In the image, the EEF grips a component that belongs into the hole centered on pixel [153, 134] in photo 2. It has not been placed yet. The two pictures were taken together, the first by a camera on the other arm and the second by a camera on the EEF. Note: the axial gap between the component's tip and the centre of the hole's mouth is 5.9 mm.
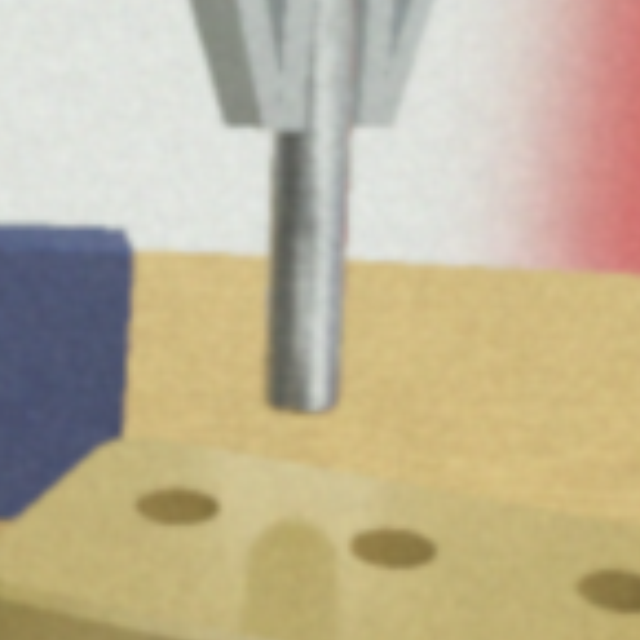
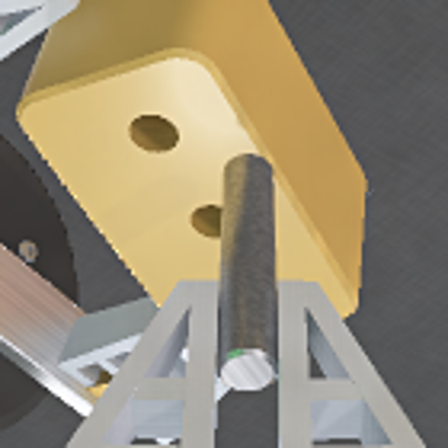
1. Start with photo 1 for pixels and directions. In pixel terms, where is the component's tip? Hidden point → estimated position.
[301, 407]

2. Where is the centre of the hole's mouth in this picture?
[177, 506]

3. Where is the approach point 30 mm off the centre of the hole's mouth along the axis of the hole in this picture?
[184, 180]

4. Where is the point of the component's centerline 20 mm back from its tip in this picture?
[309, 194]

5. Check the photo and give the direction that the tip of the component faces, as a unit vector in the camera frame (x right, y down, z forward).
[-0.03, 0.97, 0.23]

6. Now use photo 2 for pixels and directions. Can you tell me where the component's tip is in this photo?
[248, 171]

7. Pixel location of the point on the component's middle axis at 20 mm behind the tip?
[248, 263]

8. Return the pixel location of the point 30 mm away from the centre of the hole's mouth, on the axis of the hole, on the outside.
[114, 285]

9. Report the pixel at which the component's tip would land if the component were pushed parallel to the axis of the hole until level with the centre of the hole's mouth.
[253, 144]

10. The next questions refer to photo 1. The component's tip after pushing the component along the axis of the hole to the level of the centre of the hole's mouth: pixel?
[298, 464]

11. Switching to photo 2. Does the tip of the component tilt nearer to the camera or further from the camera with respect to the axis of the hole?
further

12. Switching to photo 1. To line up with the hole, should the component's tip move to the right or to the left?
left

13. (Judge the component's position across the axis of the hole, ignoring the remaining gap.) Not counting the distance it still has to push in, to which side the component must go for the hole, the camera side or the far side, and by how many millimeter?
To the camera side, 10.2 mm.
